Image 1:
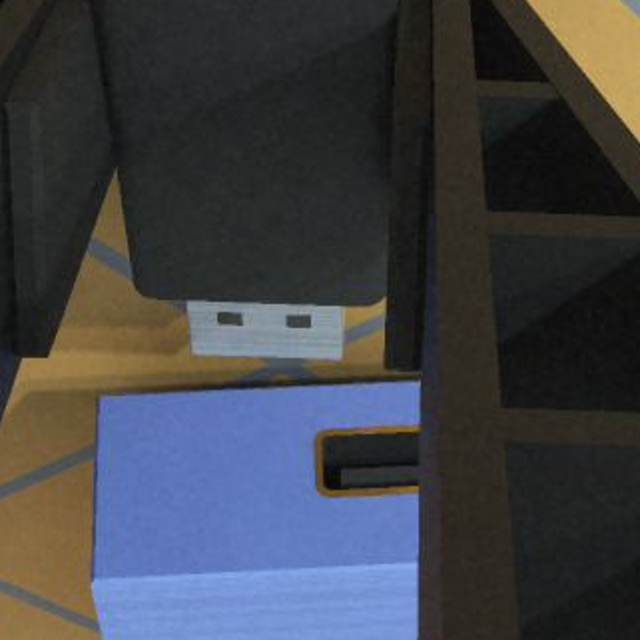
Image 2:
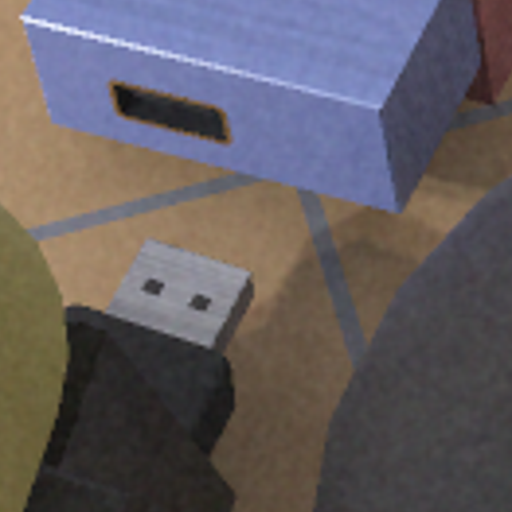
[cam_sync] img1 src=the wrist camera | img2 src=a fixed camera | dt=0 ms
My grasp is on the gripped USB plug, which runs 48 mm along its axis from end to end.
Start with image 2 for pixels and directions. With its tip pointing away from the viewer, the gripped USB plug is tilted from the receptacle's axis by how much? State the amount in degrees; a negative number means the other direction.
0
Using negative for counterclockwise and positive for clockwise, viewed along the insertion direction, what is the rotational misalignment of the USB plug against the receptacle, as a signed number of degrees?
+5°
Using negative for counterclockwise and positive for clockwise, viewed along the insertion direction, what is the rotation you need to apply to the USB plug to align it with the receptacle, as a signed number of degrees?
-5°
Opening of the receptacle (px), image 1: (396, 459)
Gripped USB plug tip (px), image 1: (268, 334)
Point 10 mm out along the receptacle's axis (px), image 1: (399, 400)
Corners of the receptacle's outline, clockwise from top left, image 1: (321, 436), (468, 429), (473, 483), (323, 491)
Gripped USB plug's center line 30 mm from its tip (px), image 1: (256, 99)
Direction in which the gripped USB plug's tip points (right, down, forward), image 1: [-0.03, 0.61, 0.79]
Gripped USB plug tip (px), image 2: (201, 266)
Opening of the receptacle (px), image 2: (169, 112)
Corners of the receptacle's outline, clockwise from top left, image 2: (112, 82), (220, 110), (227, 141), (120, 114)
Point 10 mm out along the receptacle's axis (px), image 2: (129, 181)
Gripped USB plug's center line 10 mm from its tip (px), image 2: (160, 339)
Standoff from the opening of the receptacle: 16 mm
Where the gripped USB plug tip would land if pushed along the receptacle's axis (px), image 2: (263, 155)
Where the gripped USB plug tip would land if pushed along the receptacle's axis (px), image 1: (273, 431)
